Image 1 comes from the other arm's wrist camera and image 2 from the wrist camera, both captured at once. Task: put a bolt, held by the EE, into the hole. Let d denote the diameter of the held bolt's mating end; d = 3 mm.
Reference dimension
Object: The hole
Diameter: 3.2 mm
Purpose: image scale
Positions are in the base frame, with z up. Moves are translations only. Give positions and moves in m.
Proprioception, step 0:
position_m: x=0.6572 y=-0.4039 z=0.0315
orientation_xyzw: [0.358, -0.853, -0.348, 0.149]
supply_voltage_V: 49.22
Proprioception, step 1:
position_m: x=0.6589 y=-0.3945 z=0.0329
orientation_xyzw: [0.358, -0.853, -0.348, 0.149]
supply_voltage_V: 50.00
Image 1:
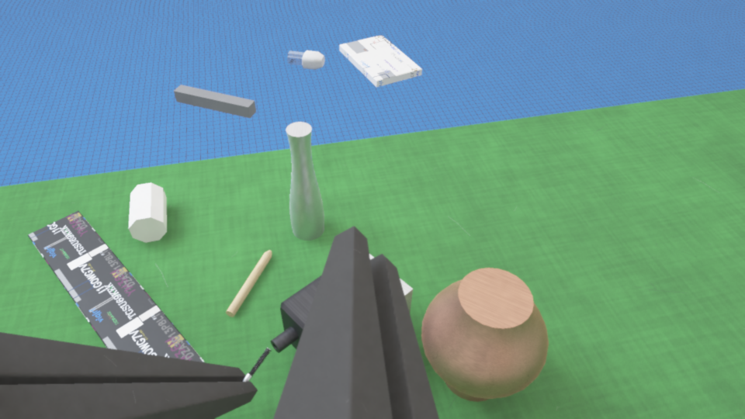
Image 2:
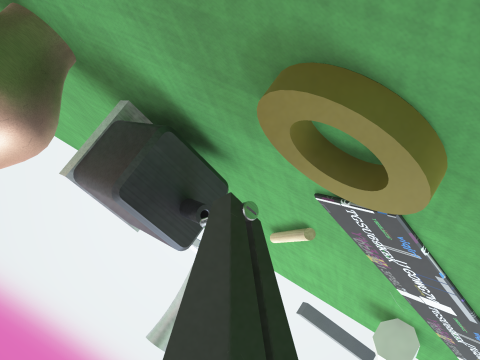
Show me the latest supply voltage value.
50.00 V
